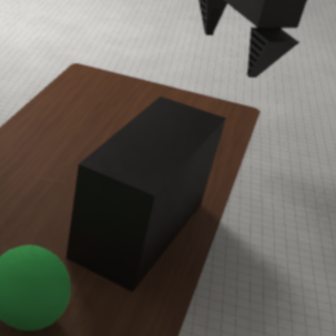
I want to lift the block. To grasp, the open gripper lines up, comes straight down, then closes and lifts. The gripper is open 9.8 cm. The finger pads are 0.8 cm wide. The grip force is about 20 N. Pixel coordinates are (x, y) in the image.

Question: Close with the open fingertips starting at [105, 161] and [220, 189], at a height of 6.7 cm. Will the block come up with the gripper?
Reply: Yes
